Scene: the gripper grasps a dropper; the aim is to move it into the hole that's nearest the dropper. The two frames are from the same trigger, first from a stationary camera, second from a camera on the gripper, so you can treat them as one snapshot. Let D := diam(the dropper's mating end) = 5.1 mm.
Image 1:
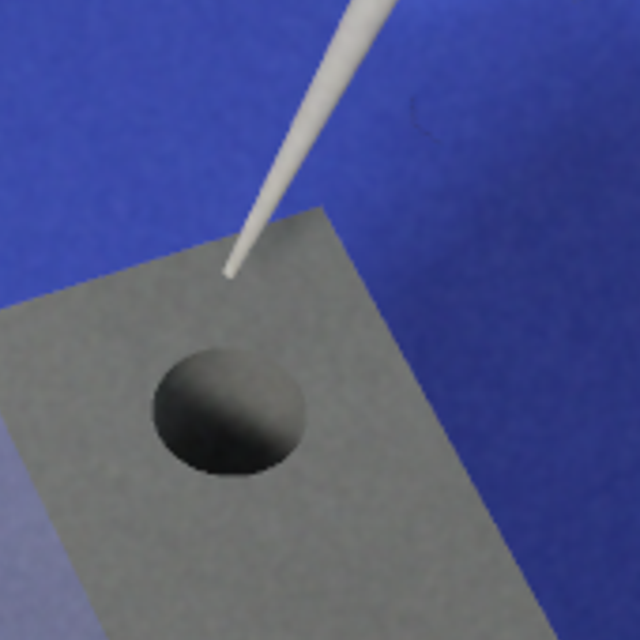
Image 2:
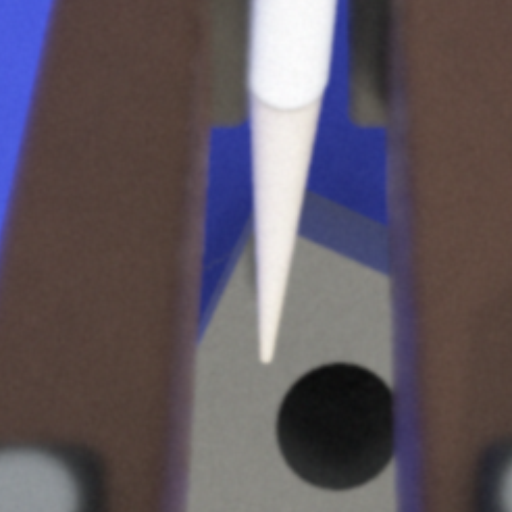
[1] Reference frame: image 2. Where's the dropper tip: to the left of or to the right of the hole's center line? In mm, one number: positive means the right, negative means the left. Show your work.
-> Tip at [266, 356], hole at [339, 426]
Gap along the axis ≈ 3.9 mm
Pushed straight in, it lands at [266, 350]
Its miss has a component of 73.1 px to the left
Scale that way ≈ 11.23 px/mm
Offset = 73.1 / 11.23 = 6.5 mm
Final answer: -6.5

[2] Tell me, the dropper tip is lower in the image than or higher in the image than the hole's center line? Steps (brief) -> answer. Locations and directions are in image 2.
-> Tip at [266, 356], hole at [339, 426]
Gap along the axis ≈ 3.9 mm
Pushed straight in, it lands at [266, 350]
Its miss has a component of 77.0 px toward the top of the picture
Scale that way ≈ 11.42 px/mm
Offset = 77.0 / 11.42 = 6.7 mm
Final answer: Higher

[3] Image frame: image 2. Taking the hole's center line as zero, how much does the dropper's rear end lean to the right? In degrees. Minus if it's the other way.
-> 2

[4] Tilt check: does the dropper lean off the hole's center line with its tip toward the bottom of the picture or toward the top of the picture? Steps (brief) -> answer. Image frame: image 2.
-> Tip at [266, 356]
50 mm back along its center line: [286, 92]
If it were straight, that would be at [254, 463]
The difference has a component of 361.7 px toward the top of the picture
At about 15.21 px/mm, that's 361.7 / 15.21 = 23.8 mm
Its rear end leans asin(23.8 / 50) = 28° that way, so its tip points toward the bottom of the picture
Final answer: Down

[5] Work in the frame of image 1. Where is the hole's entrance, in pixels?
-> [229, 411]

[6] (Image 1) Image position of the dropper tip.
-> [229, 273]

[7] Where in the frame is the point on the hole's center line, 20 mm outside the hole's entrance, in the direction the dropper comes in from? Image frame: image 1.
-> [254, 244]

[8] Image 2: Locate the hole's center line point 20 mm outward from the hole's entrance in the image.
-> [343, 468]

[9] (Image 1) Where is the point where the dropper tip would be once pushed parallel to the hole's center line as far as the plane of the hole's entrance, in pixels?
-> [224, 305]

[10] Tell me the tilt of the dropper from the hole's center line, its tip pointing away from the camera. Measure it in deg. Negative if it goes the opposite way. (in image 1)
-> -23

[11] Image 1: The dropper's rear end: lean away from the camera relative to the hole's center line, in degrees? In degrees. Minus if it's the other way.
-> 23

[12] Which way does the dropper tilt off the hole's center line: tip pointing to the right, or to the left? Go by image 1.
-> Left

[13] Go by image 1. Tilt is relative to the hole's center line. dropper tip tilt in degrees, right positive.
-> -18
